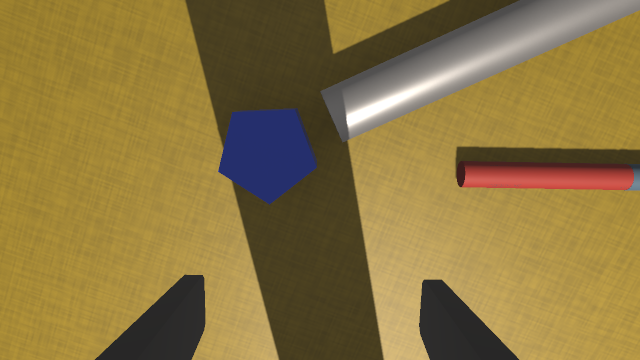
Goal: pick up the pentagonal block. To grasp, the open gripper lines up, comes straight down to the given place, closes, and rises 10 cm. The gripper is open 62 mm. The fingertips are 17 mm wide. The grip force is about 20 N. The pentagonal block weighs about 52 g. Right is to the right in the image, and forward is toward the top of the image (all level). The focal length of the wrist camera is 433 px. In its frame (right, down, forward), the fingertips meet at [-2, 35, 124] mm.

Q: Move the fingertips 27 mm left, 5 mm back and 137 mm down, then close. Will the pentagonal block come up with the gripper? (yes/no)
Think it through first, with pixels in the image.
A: Open fingertips: [218, 202] and [322, 204]
Their height above the table: 14 mm
Way in: clear.
The fingers overlap it by 15 mm from their tips.
They meet a corner or a slope.
That's too steep for friction to hold.
Answer: no

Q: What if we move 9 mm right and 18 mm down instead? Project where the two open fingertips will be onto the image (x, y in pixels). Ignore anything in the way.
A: [247, 275] and [436, 278]

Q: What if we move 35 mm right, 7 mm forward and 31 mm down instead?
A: [324, 241] and [497, 244]

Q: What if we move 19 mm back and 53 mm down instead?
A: [239, 284] and [388, 287]

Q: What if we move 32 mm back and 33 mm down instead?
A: [231, 339] and [396, 342]

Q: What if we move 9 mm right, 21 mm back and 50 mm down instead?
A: [261, 291] and [411, 294]

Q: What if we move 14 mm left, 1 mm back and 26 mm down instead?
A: [182, 268] and [361, 271]

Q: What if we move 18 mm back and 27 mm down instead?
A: [226, 312] and [400, 315]
